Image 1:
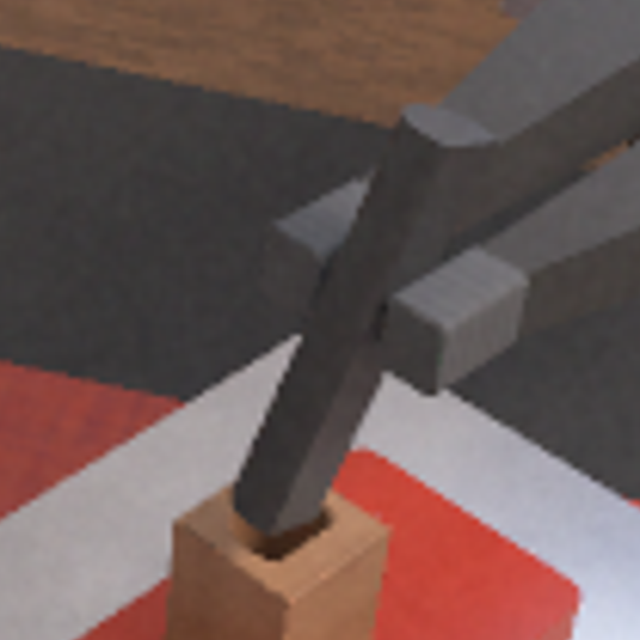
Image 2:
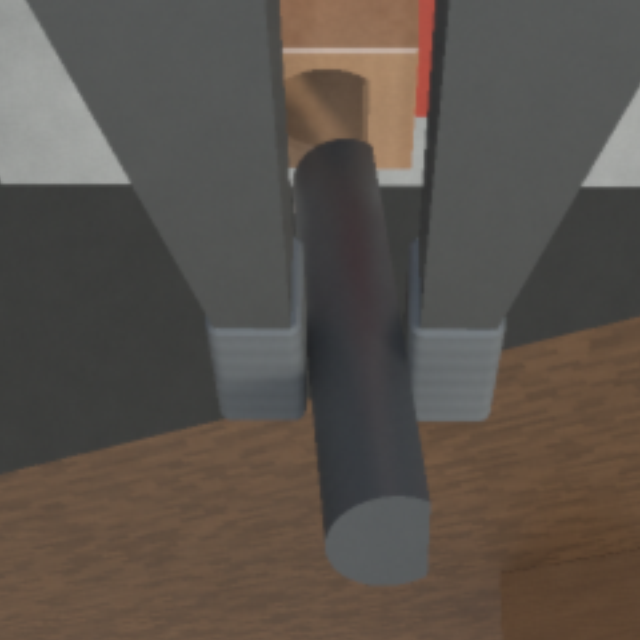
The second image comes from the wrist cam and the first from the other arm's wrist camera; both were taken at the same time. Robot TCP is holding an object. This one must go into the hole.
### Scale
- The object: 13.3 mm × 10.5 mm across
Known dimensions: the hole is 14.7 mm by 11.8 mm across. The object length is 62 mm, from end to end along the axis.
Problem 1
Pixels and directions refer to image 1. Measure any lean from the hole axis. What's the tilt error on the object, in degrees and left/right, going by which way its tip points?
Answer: 15° left
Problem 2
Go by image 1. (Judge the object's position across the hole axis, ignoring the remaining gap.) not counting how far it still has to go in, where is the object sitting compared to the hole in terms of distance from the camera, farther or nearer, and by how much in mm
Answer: nearer, 5 mm
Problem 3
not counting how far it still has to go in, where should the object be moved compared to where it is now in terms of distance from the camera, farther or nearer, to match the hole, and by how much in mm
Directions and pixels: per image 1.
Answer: farther, 5 mm
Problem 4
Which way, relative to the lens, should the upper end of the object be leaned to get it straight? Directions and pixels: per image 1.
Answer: Toward the lens
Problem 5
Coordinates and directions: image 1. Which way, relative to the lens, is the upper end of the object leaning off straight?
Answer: Away from the lens
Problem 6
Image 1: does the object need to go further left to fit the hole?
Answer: no
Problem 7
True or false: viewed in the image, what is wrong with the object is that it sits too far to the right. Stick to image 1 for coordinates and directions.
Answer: False
